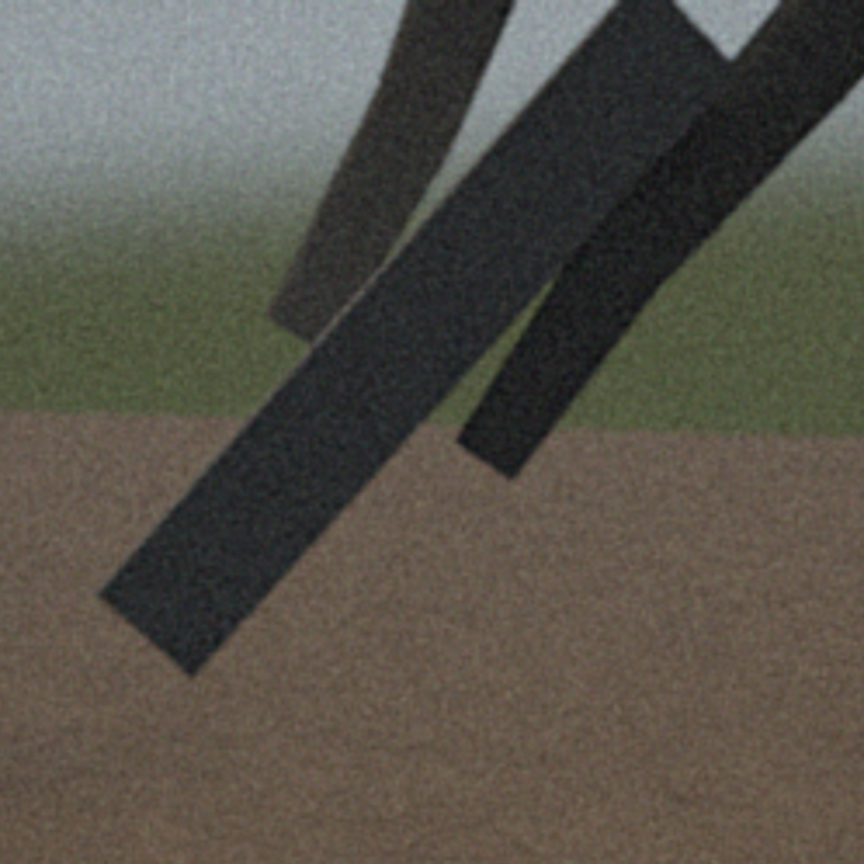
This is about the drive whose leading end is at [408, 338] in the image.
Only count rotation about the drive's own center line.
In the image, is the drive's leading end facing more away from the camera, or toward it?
toward
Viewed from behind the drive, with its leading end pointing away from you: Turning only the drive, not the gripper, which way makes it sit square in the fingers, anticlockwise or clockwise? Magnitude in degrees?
clockwise, 10°
